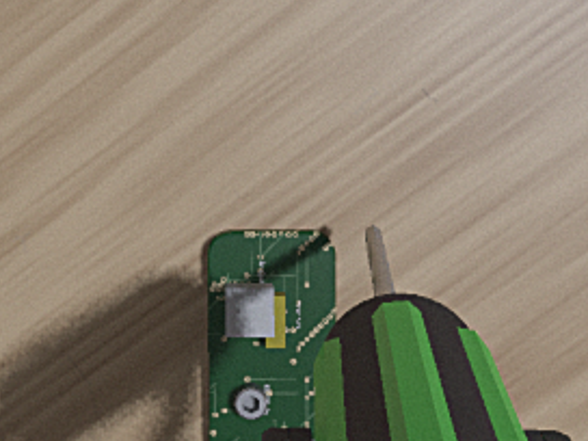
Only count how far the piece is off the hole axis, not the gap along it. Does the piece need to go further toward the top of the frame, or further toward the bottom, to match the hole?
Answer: Further toward the bottom
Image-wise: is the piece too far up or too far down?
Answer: Too far up
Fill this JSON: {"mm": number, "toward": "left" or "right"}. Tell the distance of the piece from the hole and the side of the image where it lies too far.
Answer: {"mm": 21, "toward": "right"}
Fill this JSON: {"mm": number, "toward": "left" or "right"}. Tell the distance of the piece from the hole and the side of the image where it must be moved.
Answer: {"mm": 21, "toward": "left"}
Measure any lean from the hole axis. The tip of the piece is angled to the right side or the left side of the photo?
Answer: It is angled to the right side.
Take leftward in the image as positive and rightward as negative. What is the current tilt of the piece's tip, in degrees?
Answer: -4°
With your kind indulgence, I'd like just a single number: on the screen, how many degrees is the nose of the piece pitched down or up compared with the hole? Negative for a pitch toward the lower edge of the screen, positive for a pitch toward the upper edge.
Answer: +6°
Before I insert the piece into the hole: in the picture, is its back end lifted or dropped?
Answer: Dropped
